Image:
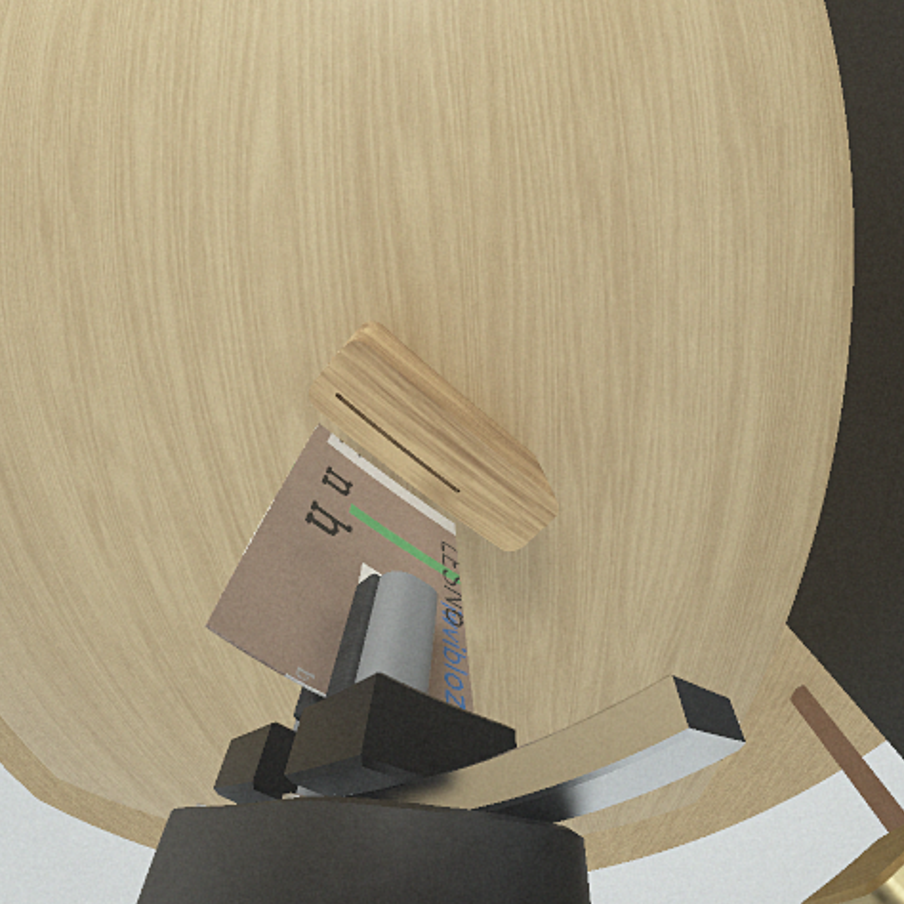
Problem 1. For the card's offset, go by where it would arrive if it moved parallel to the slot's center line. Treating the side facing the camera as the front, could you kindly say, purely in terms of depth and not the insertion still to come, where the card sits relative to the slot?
Behind it

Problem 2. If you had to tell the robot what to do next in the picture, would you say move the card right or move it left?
I'd say move it right.
